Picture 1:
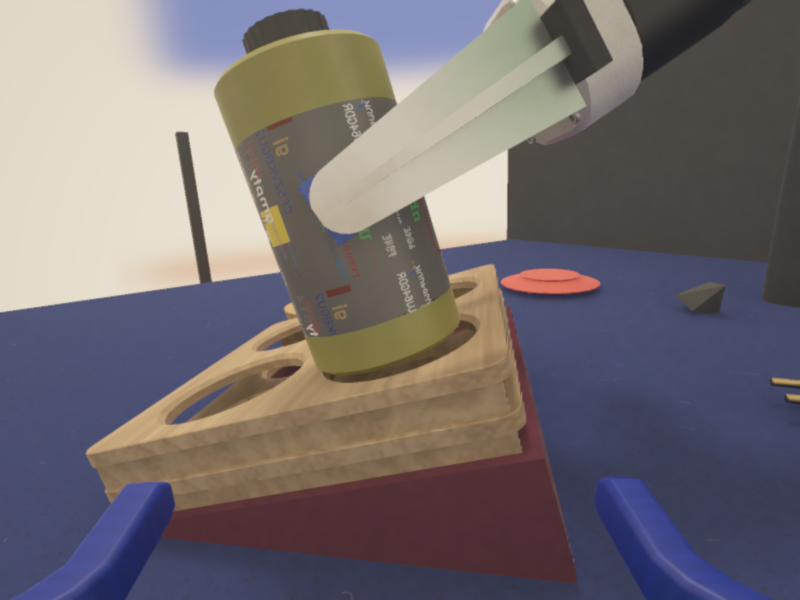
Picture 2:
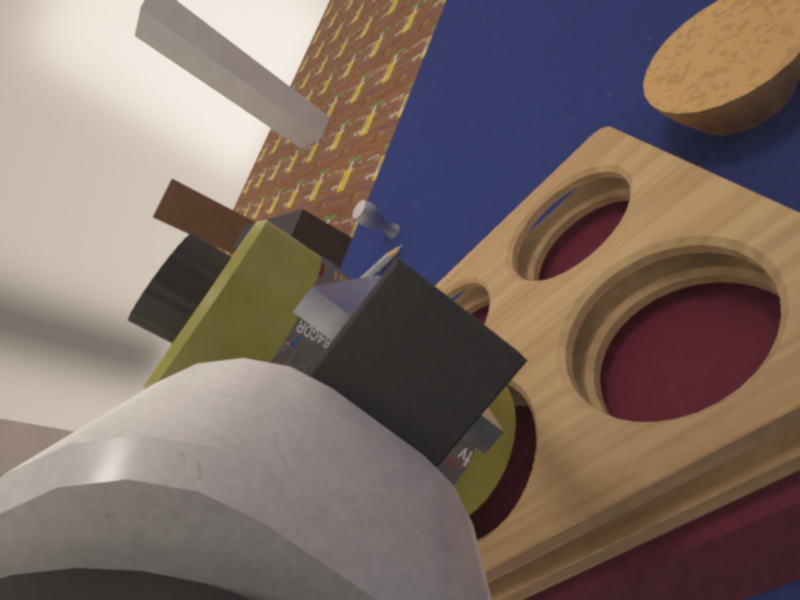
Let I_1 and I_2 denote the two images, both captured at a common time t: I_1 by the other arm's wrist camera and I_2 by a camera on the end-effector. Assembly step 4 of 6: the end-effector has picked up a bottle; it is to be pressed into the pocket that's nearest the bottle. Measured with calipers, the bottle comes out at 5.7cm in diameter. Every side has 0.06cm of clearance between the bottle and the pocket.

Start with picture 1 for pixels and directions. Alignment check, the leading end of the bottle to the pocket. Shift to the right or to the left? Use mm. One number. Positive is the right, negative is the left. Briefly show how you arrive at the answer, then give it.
Leading end at [389, 342], pocket at [400, 343]
Gap along the axis ≈ 2.0 mm
Pushed straight in, it lands at [390, 347]
Its miss has a component of 10.3 px to the left
Scale that way ≈ 2.62 px/mm
Offset = 10.3 / 2.62 = 3.9 mm
Answer: +3.9
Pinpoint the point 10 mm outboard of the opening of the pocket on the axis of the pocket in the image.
[392, 319]
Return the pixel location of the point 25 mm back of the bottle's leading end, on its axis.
[368, 280]
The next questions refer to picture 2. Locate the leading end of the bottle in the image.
[457, 443]
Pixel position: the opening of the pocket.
[465, 452]
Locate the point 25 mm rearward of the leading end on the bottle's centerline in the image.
[405, 414]
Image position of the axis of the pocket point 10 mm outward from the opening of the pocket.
[445, 441]
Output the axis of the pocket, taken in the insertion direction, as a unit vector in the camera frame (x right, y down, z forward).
[0.76, 0.54, 0.36]
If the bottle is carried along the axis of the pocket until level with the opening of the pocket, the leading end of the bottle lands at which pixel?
[461, 446]
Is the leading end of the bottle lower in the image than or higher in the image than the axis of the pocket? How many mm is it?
higher, 1.3 mm
